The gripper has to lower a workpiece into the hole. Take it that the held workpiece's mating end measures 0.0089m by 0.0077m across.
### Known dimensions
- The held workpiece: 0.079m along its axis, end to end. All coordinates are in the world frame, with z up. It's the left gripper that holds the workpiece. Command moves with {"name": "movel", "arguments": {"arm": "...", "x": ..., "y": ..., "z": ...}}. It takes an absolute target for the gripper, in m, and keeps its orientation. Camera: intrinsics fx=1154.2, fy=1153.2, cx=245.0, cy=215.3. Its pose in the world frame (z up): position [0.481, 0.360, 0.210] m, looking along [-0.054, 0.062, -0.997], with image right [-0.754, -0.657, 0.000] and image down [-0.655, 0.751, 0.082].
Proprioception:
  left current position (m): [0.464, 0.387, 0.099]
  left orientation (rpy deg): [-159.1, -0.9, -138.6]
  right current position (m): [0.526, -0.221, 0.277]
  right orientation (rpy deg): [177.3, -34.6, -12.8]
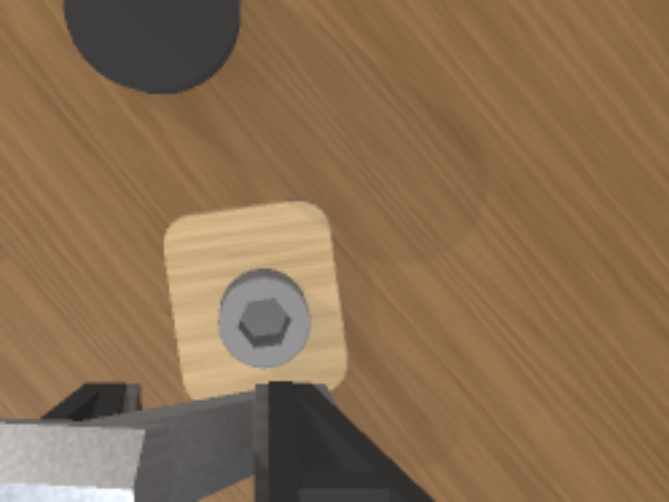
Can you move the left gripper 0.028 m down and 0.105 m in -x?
{"name": "movel", "arguments": {"arm": "left", "x": 0.359, "y": 0.387, "z": 0.071}}
